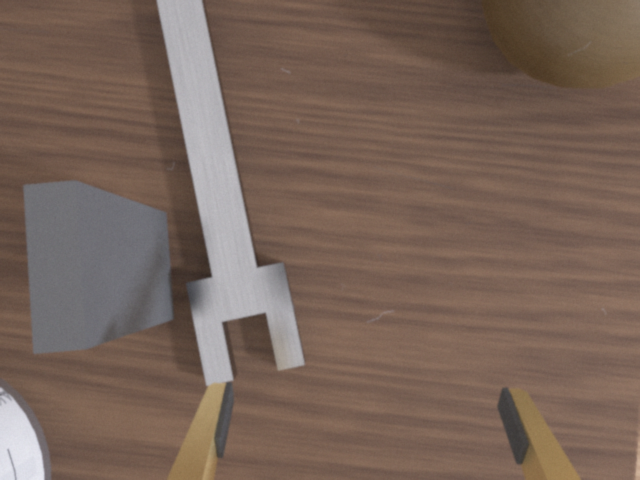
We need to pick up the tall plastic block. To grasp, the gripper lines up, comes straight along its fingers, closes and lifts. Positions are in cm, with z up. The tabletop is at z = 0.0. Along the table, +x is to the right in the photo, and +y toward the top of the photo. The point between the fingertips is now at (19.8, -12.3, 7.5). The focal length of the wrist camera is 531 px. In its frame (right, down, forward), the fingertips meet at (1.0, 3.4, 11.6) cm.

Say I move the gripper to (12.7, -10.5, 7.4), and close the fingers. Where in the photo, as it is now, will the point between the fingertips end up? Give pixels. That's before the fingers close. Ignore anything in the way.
(45, 309)

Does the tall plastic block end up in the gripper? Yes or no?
No

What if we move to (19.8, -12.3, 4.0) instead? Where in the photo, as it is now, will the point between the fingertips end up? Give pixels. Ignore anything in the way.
(355, 364)

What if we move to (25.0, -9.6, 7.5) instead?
(602, 265)
